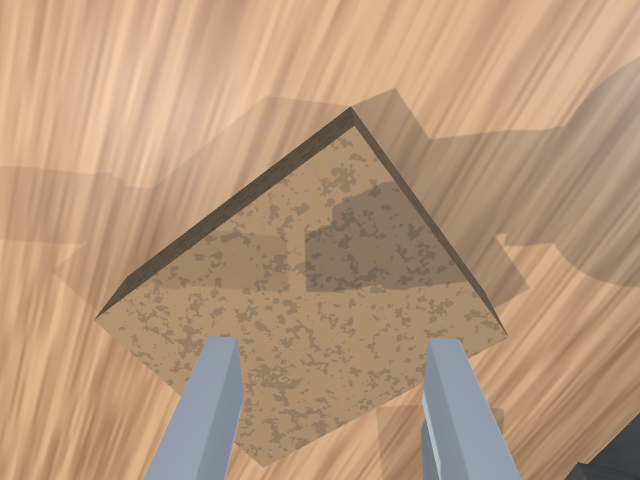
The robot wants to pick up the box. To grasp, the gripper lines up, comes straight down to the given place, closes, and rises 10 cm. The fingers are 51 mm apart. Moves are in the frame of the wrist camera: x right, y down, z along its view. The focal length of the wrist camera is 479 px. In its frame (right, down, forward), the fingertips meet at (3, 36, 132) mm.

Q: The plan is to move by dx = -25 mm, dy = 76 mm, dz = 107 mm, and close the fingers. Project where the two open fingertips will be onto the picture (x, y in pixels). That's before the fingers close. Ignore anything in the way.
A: (226, 463) and (327, 465)

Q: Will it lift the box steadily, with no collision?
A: No.

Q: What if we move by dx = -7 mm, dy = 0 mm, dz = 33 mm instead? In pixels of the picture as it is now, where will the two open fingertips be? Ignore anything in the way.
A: (236, 343) and (384, 345)

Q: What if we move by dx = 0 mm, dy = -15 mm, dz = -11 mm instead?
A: (233, 323) and (434, 325)

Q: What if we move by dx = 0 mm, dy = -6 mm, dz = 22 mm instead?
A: (251, 331) and (410, 333)

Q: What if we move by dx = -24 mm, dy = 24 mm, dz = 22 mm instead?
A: (178, 425) and (335, 427)
